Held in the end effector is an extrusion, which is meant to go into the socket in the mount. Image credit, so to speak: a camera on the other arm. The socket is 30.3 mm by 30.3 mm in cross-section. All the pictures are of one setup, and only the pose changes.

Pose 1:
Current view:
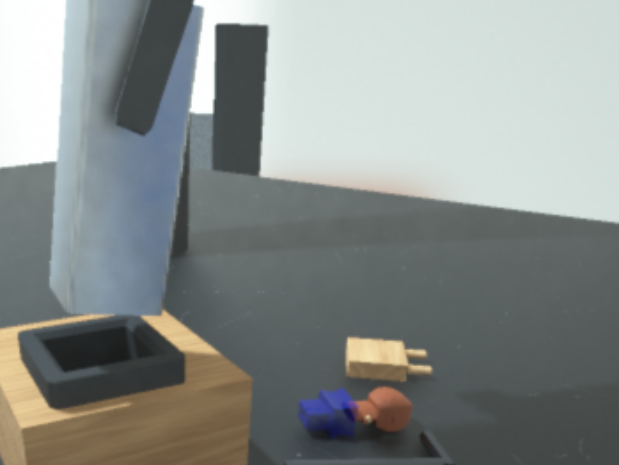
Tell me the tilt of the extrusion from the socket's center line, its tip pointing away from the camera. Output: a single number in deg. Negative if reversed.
-1.8
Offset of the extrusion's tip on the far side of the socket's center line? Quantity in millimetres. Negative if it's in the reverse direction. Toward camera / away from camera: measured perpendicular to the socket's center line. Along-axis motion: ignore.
2.2
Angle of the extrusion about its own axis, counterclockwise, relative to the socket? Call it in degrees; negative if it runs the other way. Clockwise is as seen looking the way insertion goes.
-4.1

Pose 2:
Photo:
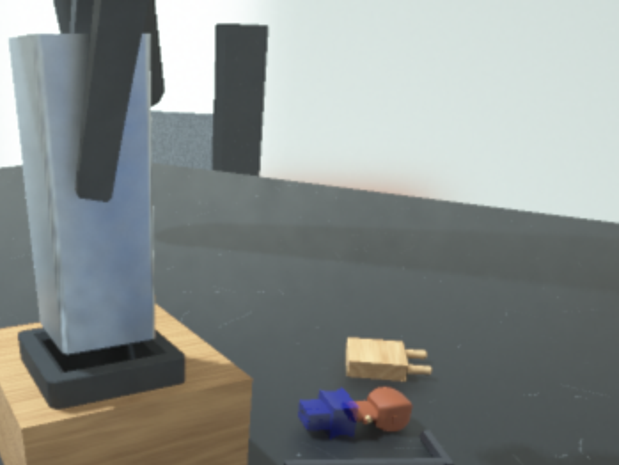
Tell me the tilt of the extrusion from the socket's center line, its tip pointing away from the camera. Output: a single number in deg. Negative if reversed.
0.0
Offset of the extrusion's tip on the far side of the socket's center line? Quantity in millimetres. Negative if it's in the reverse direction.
-0.1
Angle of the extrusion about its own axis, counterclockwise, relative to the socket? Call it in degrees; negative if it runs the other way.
0.0

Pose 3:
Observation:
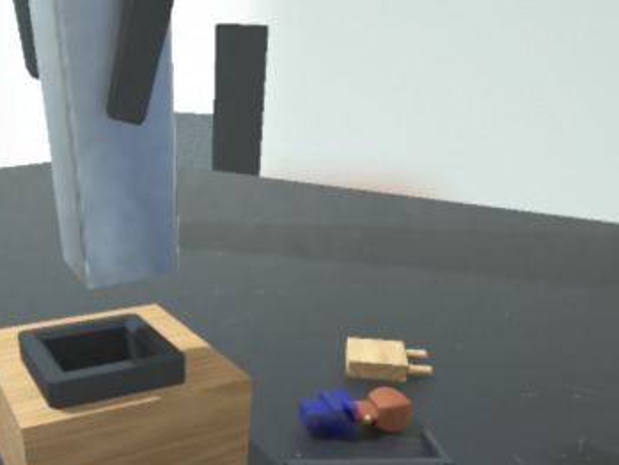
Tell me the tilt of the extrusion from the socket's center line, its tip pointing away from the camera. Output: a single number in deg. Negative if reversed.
4.7
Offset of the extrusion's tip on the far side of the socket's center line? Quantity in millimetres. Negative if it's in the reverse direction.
7.7
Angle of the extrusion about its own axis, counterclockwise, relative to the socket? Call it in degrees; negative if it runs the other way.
-2.3

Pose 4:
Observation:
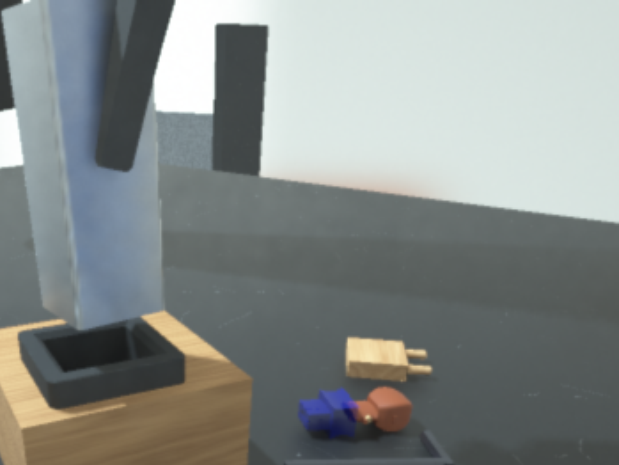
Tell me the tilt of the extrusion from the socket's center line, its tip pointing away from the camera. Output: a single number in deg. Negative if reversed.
-1.7
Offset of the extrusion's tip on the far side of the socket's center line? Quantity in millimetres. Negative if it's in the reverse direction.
0.8
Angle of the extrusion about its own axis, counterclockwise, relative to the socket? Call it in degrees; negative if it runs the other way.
7.3

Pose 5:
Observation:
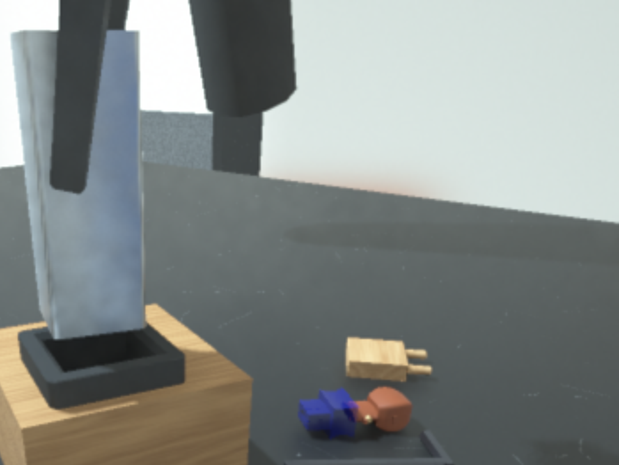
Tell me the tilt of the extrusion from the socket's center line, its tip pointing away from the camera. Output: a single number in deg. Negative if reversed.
0.6
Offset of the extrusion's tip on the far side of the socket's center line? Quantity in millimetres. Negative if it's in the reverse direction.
8.1
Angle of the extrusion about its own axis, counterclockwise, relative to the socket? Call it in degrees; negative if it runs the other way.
-5.4

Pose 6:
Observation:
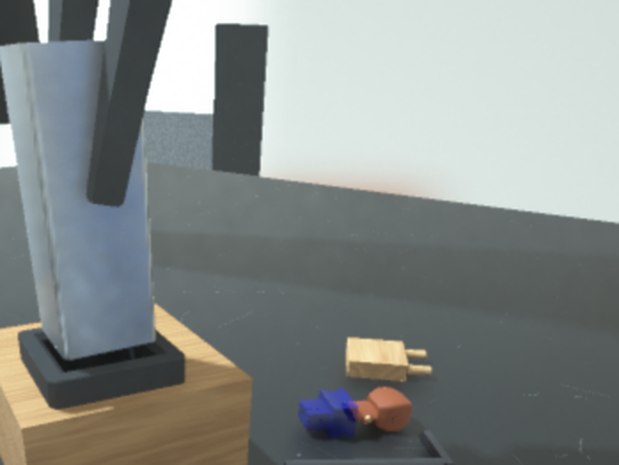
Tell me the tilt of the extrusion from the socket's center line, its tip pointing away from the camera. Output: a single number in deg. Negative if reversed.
0.5
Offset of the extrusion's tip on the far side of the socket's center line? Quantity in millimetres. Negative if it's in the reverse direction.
-0.1
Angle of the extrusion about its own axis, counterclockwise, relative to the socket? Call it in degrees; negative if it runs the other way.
-0.2

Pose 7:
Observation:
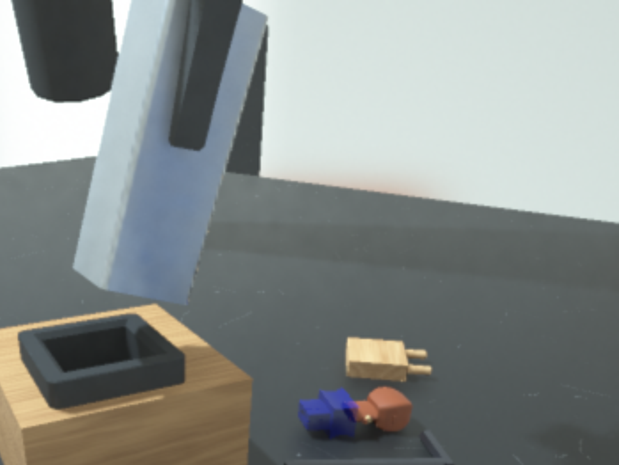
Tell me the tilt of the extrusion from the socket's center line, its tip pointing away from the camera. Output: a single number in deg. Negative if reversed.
-8.3
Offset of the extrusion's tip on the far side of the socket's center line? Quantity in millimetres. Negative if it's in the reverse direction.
4.8
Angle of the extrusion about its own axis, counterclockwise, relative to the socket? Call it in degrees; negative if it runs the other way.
0.0
